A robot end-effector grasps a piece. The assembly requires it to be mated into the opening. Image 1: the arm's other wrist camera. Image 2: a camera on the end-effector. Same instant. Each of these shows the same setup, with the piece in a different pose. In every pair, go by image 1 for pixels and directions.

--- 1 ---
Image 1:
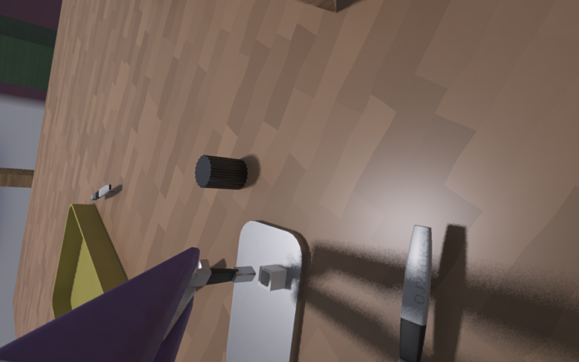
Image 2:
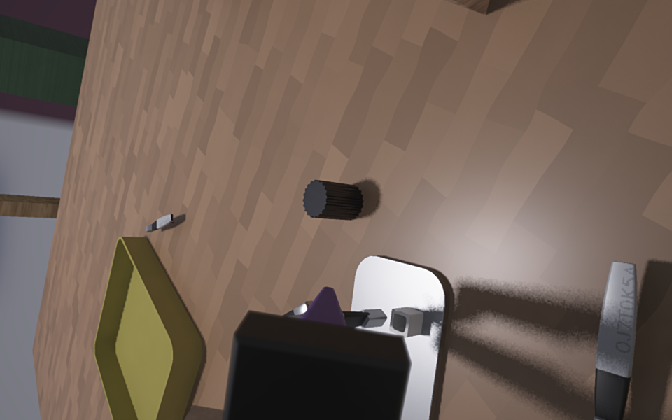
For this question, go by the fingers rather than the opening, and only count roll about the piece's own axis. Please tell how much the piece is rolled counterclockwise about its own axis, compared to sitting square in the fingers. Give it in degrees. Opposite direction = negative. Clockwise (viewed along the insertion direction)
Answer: -23

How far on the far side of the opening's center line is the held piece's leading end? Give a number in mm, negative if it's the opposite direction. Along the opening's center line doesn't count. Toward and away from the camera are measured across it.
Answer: 7.8

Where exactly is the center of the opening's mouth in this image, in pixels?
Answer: (264, 278)

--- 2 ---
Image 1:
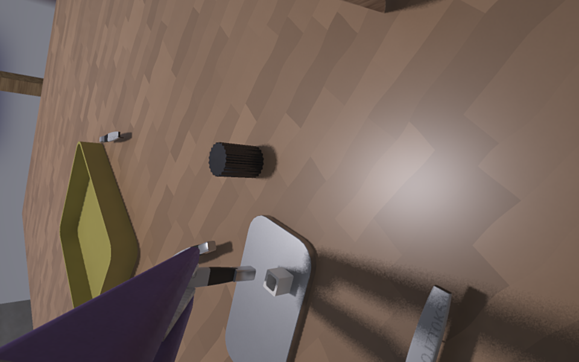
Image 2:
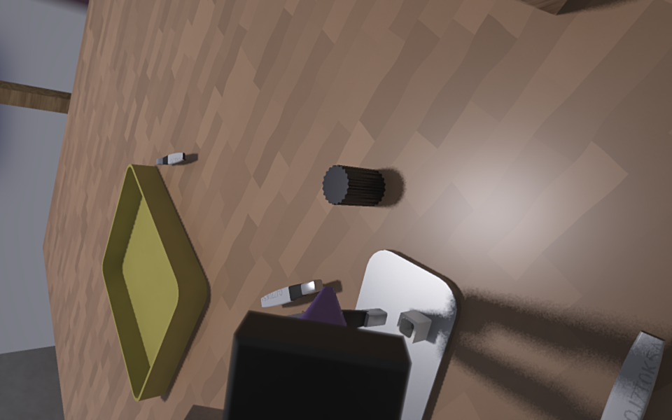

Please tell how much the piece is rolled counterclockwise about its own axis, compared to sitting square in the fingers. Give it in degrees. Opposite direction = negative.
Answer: 0

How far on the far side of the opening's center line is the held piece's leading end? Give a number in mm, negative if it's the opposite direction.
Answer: 8.2

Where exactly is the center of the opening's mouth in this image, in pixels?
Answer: (270, 282)

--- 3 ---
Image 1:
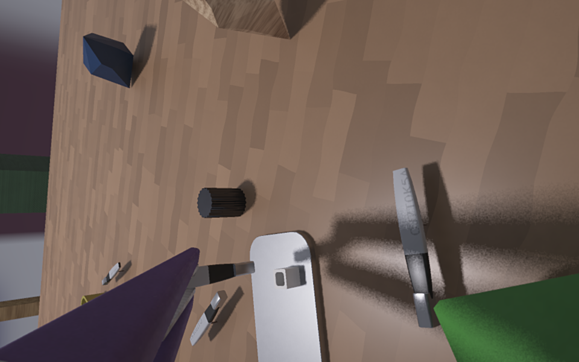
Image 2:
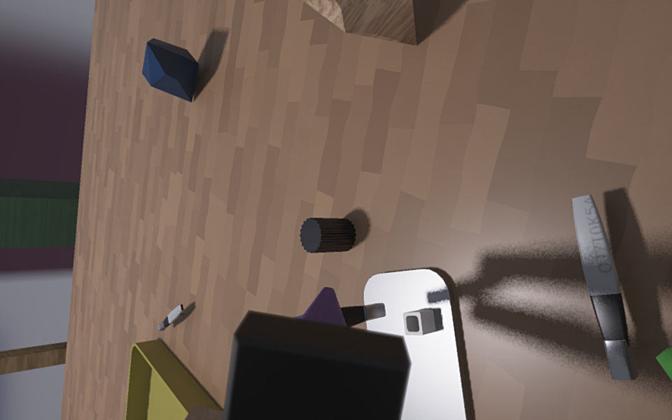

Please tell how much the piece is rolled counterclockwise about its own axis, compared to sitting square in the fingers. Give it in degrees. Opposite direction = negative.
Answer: 23

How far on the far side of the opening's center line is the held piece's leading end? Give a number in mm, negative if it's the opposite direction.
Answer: 5.2

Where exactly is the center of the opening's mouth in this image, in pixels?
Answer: (279, 279)
